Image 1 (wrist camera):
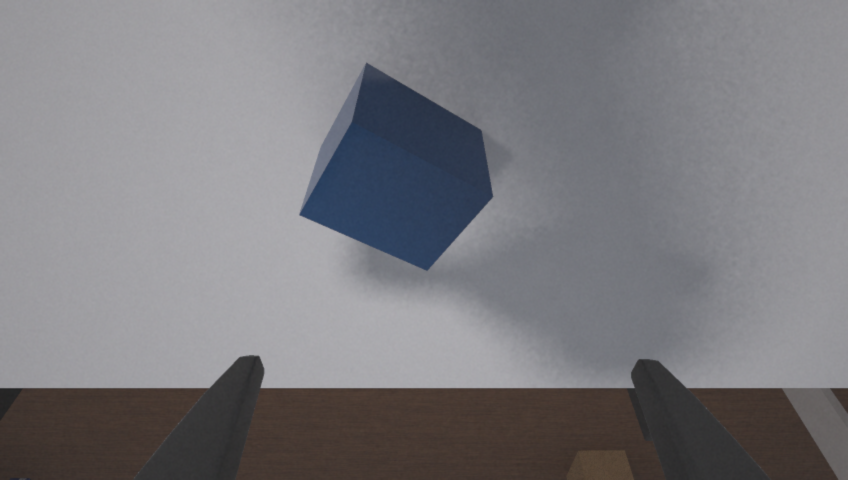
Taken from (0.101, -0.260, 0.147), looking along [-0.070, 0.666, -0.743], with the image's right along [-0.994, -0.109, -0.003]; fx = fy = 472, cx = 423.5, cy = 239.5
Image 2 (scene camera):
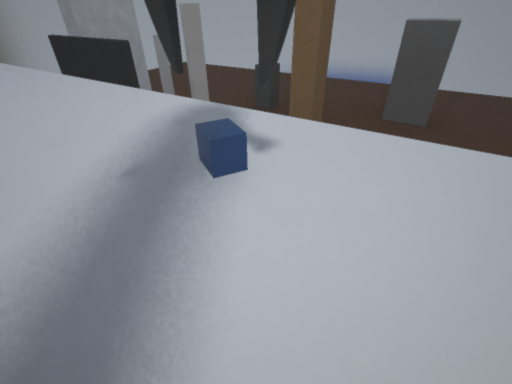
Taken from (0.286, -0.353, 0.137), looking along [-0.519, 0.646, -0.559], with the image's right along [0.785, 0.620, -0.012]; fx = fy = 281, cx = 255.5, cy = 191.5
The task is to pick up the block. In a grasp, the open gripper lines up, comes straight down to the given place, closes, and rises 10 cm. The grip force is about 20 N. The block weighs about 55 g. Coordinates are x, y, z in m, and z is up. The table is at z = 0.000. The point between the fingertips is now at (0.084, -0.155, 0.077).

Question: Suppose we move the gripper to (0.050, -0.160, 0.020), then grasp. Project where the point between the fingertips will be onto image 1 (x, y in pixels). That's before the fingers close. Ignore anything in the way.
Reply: (540, 221)

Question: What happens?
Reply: A finger hits the block on the way in.

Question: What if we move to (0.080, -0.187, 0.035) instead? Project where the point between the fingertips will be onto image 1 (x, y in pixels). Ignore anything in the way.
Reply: (471, 173)
